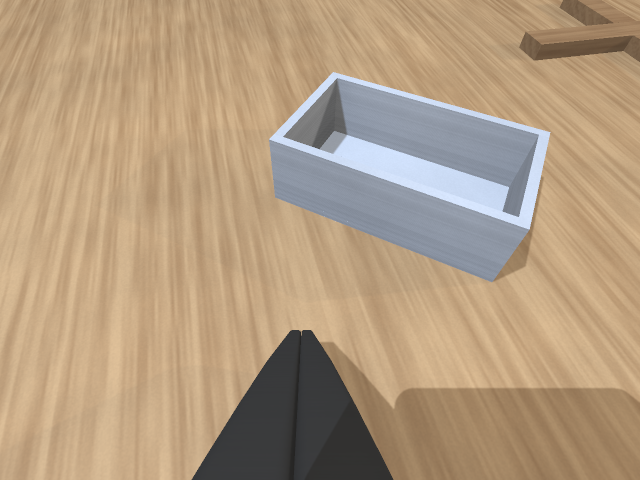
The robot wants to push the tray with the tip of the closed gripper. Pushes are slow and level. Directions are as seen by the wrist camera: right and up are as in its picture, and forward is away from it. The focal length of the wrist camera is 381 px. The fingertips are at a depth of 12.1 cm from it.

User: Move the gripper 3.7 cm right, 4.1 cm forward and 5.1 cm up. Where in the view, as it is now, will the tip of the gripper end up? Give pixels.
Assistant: (392, 201)

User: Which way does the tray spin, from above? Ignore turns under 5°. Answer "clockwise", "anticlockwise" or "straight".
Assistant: straight

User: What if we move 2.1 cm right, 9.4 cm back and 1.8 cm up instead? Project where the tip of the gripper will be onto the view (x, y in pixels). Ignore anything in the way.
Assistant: (535, 470)

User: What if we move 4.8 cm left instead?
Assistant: (149, 349)
